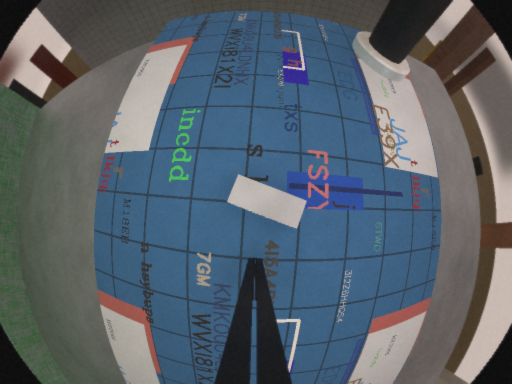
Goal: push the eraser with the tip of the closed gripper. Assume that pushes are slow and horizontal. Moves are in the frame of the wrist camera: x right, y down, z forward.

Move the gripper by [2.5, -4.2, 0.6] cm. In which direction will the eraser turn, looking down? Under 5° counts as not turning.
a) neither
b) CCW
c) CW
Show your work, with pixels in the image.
The push goes from [255, 262] to [290, 202].
In the image, it goes mostly up.
The center of mass is at [266, 202].
The push's line passes right of the center of mass.
Pushing up, right of the center of mass, turns it counterclockwise.
Answer: b
